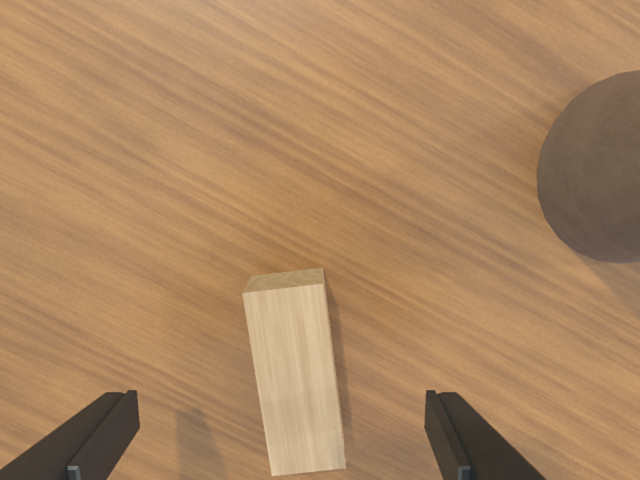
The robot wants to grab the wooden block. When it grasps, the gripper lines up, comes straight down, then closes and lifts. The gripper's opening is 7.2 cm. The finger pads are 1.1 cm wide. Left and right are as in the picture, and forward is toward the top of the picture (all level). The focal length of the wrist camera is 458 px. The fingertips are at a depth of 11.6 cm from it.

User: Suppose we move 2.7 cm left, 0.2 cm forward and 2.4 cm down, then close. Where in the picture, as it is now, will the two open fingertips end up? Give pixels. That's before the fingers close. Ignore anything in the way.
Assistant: (80, 356) and (317, 356)

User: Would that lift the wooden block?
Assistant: No.

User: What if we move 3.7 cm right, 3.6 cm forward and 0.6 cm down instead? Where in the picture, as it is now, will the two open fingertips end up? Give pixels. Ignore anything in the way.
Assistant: (285, 266) and (574, 266)

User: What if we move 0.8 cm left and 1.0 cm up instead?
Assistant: (87, 432) and (399, 432)

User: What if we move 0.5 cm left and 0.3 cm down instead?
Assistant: (124, 401) and (401, 401)
